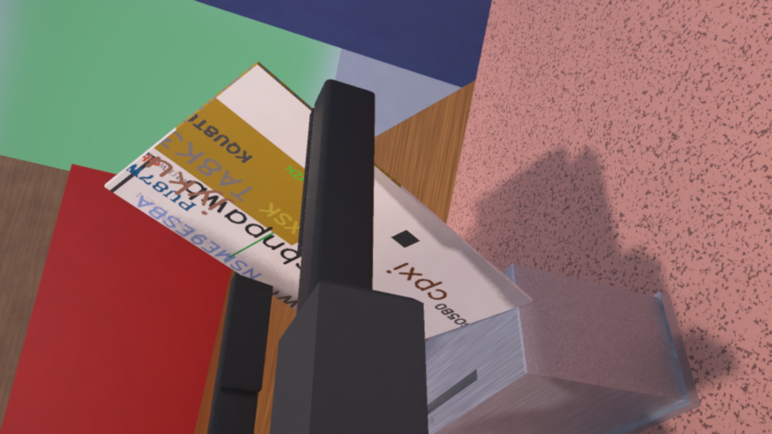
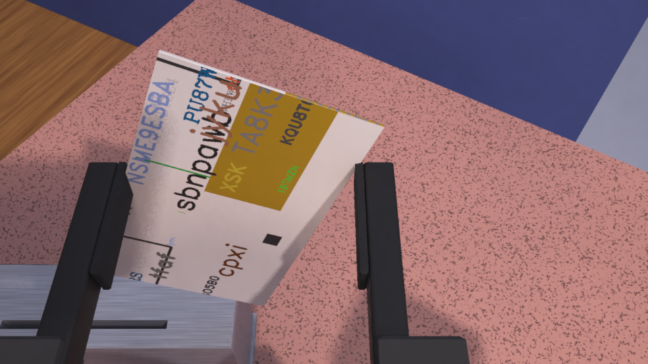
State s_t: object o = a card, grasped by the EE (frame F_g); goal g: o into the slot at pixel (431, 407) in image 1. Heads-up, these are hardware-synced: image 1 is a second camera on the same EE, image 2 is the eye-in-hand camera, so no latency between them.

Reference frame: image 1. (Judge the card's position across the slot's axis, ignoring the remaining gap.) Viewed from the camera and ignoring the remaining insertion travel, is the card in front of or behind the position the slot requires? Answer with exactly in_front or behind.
in_front

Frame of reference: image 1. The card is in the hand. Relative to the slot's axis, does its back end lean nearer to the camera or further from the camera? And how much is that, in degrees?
nearer, 18.8 deg
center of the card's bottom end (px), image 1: (444, 331)
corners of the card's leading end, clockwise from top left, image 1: (374, 354), (527, 300), (527, 304), (373, 356)
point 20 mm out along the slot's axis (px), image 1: (370, 398)
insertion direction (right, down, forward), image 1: [0.92, 0.23, 0.32]
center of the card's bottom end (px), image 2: (185, 289)
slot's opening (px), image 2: (83, 324)
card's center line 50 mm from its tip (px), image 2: (231, 191)
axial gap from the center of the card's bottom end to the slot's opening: 13.6 mm
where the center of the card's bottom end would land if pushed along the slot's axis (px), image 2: (193, 305)
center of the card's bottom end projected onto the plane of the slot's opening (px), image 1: (489, 339)

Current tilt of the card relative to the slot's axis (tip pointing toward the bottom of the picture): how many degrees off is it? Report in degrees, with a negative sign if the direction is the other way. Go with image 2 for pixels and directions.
8.9
